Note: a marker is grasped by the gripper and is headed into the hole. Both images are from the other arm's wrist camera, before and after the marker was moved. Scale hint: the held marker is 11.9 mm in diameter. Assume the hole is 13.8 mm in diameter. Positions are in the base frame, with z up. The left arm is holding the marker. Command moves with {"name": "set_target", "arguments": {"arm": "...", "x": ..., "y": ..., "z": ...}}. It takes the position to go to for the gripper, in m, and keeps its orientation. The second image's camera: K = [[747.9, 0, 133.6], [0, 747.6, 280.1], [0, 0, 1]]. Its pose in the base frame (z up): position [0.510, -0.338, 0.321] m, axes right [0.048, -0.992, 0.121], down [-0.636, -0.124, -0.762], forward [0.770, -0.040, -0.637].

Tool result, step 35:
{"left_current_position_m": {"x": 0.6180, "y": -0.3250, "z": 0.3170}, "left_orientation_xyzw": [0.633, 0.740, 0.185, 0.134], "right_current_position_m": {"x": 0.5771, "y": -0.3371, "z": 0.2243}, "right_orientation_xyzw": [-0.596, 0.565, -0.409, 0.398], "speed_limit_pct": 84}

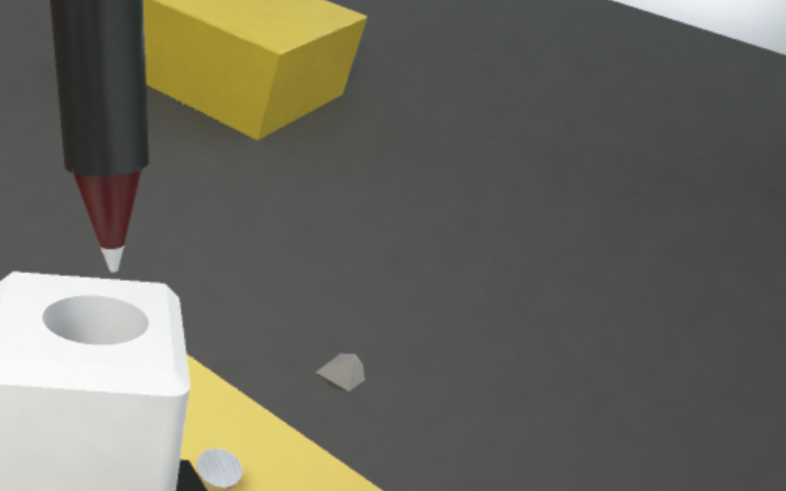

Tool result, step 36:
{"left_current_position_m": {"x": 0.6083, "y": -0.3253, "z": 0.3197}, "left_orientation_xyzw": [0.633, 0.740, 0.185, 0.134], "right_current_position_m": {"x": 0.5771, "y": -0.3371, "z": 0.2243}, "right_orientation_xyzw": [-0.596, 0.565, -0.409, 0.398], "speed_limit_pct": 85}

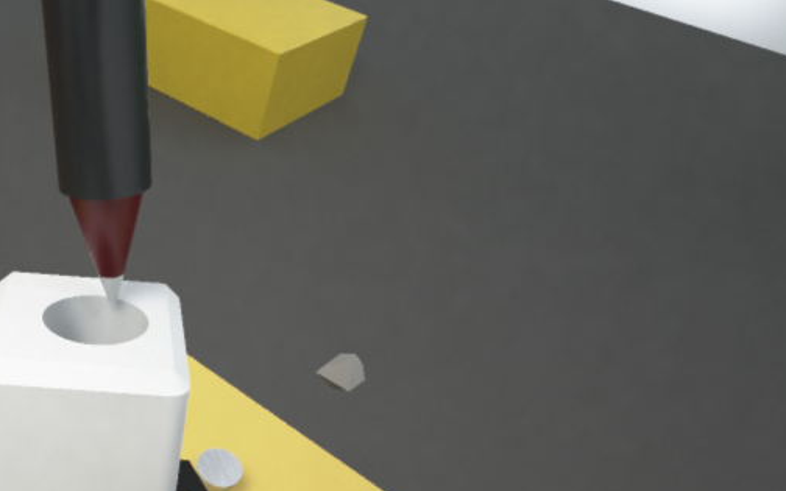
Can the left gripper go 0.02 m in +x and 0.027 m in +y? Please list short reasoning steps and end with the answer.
Now at {"x": 0.6083, "y": -0.3253, "z": 0.3197}
Move by {"x": 0.0200, "y": 0.0270, "z": 0.0000}
x: 0.6083 + 0.0200 = 0.6283
y: -0.3253 + 0.0270 = -0.2983
z: 0.3197 + 0.0000 = 0.3197
Answer: {"name": "set_target", "arguments": {"arm": "left", "x": 0.6283, "y": -0.2983, "z": 0.3197}}
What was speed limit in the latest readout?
85%
